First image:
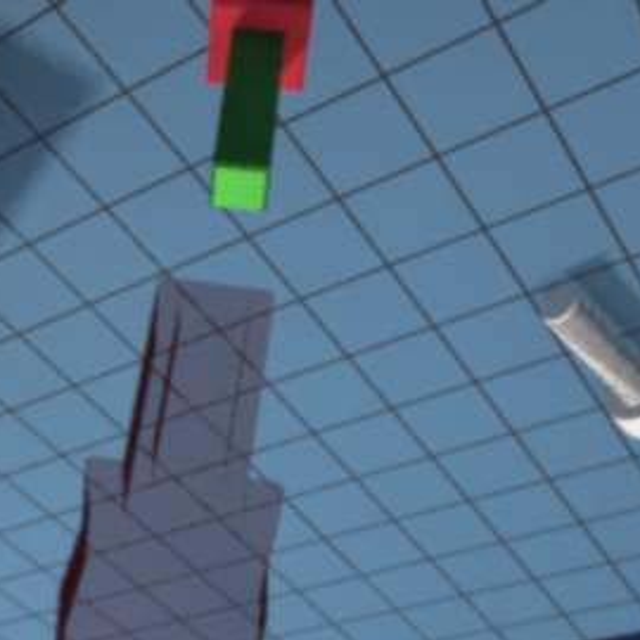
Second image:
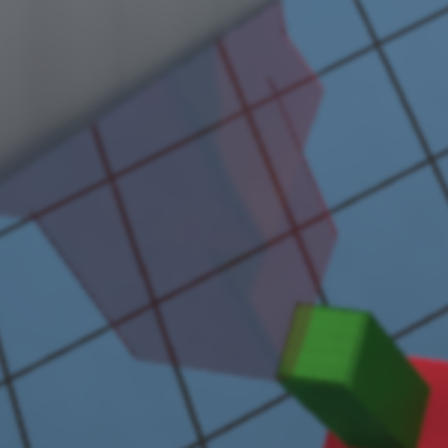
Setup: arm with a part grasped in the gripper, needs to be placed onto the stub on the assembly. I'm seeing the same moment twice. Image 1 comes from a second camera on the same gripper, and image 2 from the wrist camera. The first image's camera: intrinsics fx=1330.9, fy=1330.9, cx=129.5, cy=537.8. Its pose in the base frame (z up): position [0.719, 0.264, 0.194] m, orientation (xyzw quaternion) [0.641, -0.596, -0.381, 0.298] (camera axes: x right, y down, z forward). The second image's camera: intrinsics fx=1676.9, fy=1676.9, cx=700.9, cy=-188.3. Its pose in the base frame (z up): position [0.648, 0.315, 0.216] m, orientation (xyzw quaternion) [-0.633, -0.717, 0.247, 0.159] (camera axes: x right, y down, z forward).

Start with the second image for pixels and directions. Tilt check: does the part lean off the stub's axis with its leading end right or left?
left

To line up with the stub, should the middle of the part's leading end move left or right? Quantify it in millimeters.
left, 0.4 mm

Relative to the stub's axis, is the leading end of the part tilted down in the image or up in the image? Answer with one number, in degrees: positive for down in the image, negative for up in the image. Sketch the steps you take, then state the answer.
Leading end at [238, 293]
20 mm back along its center line: [157, 151]
If it were straight, that would be at [133, 187]
The difference has a component of 37.0 px up in the image
At about 16.03 px/mm, that's 37.0 / 16.03 = 2.3 mm
Its back end leans asin(2.3 / 20) = 7° that way, so its leading end points down in the image
Answer: 7

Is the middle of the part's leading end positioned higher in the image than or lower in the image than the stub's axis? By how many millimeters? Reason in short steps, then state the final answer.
Leading end at [238, 293], stub at [321, 343]
Gap along the axis ≈ 21.4 mm
Pushed straight on, it lands at [321, 378]
Its miss has a component of 34.9 px down in the image
Scale that way ≈ 12.63 px/mm
Offset = 34.9 / 12.63 = 2.8 mm
Answer: lower, 2.8 mm
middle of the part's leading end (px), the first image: [214, 316]
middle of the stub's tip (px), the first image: [239, 189]
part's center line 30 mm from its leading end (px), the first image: [168, 587]
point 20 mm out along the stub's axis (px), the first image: [221, 325]
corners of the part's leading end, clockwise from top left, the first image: [158, 274], [276, 289], [266, 356], [157, 341]
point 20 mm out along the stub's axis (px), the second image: [244, 261]
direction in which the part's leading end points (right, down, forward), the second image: [0.03, 0.65, 0.76]
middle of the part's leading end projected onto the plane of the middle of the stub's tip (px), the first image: [233, 170]

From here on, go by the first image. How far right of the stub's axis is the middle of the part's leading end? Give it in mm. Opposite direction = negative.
-0.9

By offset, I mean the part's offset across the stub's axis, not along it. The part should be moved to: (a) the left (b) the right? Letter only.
b

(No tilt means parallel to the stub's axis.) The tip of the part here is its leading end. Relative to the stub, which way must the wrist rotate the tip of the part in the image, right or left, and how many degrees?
Left, 2 degrees

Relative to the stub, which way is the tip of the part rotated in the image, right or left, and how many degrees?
Right, 2 degrees
